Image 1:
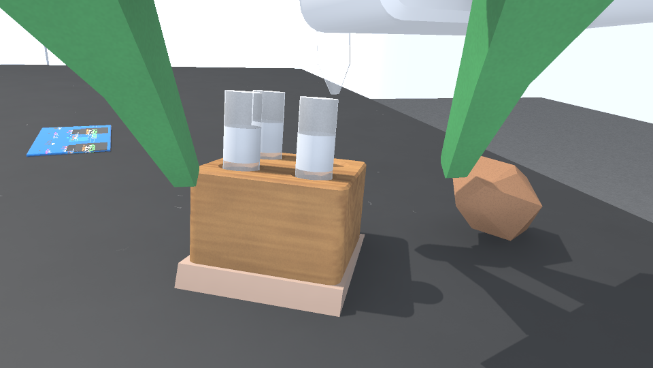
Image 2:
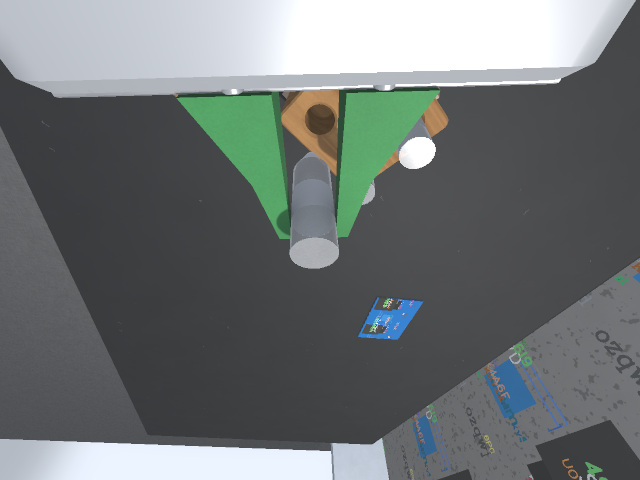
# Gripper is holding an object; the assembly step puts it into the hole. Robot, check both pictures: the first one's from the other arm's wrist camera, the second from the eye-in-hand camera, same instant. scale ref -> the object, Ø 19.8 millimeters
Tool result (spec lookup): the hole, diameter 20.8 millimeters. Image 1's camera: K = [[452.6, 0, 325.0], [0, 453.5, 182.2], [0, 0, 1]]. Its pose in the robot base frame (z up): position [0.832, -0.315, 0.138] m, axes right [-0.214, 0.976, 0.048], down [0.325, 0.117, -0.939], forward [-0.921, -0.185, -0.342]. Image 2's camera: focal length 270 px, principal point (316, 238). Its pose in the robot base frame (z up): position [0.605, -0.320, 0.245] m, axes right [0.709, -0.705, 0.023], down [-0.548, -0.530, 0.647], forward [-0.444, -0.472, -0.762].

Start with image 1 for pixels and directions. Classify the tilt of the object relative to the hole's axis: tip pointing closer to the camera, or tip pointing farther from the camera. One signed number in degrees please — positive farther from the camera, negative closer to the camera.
+1
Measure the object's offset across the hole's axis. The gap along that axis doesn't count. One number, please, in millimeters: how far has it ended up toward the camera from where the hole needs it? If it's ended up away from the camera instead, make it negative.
-3.5 mm
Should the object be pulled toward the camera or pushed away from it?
pulled
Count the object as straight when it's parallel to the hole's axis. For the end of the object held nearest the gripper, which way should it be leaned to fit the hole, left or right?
right
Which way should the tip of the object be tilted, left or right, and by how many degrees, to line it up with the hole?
Left, 6 degrees
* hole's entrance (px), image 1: (328, 163)
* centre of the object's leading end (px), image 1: (334, 94)
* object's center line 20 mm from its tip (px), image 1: (334, 59)
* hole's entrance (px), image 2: (319, 121)
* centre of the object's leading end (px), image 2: (311, 155)
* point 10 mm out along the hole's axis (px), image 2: (318, 127)
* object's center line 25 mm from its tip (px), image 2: (312, 181)
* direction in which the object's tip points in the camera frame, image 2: [-0.03, -0.74, 0.67]
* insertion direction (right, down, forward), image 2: [0.07, -0.71, 0.70]
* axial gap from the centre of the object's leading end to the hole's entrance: 42.0 mm
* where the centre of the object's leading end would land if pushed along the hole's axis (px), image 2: (316, 125)
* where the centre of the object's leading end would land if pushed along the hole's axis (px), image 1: (329, 162)
